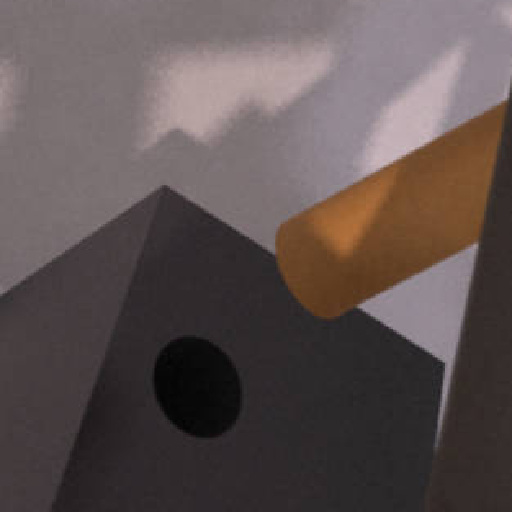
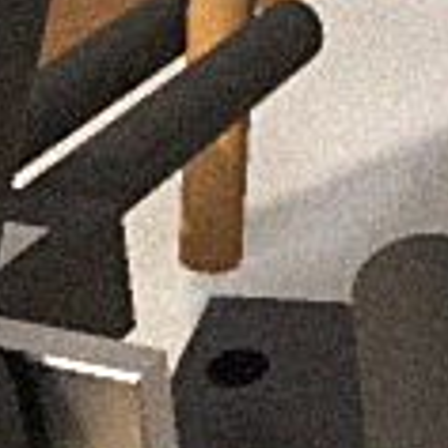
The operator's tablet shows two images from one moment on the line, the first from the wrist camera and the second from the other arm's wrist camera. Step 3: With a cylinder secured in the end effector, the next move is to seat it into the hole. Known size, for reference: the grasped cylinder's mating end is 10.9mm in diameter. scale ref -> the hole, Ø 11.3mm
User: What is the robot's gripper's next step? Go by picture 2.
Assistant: Swing the cylinder's back end 11 degrees left and 4 degrees towards the camera, pivoting on its tip. Shift the cylinder 1.6 mm right and 4.5 mm towards the camera. Then slide it straight in.
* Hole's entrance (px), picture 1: [198, 386]
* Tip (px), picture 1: [311, 268]
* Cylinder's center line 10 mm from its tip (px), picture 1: [392, 224]
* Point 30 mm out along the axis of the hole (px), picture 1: [398, 272]
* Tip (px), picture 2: [210, 258]
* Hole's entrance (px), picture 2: [237, 367]
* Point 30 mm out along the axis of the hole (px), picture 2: [213, 222]
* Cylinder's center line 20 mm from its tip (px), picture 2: [215, 152]
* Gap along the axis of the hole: 20.2 mm
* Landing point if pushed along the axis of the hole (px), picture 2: [225, 353]
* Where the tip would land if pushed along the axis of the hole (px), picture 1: [183, 344]

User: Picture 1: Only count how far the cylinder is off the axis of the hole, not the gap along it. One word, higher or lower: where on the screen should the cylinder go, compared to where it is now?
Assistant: lower

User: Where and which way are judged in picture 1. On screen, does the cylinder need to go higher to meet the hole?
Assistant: No
